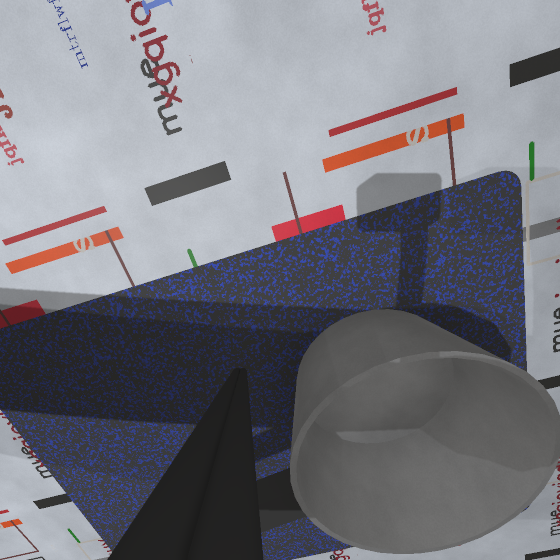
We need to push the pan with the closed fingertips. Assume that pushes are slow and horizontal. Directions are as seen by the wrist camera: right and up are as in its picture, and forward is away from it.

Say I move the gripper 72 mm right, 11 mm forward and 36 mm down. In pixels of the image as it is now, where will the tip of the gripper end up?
(359, 422)

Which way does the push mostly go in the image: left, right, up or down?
right

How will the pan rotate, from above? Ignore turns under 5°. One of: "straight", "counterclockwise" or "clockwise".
straight

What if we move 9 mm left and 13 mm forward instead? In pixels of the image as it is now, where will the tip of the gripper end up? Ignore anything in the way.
(230, 363)

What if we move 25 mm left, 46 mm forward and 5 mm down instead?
(217, 354)
